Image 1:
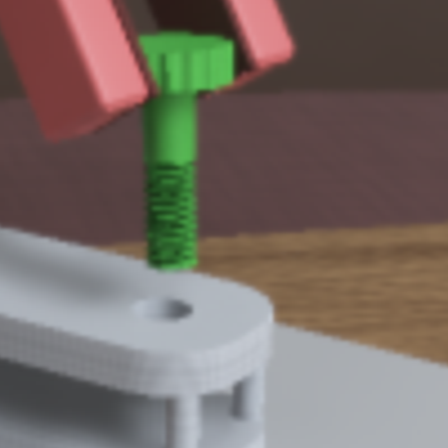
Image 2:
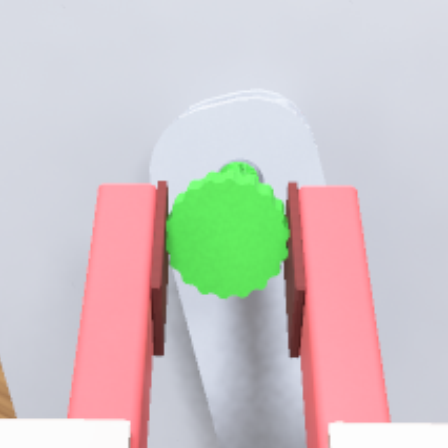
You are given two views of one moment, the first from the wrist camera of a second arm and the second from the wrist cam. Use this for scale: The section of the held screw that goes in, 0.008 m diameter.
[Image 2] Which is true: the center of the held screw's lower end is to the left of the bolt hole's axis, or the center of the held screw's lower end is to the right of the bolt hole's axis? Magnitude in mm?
0 mm
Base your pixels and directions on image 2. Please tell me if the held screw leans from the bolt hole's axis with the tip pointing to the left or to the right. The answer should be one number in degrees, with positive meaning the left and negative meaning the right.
-1
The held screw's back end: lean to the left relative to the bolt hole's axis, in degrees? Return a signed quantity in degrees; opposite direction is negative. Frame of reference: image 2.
1
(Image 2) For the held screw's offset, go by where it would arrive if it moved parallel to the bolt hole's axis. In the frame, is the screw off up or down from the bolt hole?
up
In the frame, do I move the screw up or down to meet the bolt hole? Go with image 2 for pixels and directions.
down
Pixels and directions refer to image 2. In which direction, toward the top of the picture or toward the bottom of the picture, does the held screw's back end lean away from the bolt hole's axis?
down
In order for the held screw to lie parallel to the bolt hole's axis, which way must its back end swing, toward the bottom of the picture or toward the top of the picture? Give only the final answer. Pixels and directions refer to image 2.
up
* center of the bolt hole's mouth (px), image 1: (162, 309)
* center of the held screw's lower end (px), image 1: (171, 264)
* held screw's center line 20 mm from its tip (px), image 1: (168, 134)
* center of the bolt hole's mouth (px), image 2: (239, 183)
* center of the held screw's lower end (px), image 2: (237, 181)
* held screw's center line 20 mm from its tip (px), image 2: (231, 213)
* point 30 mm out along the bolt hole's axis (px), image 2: (233, 212)
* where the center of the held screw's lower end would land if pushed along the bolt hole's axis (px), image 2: (239, 175)
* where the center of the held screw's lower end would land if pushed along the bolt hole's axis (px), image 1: (169, 311)
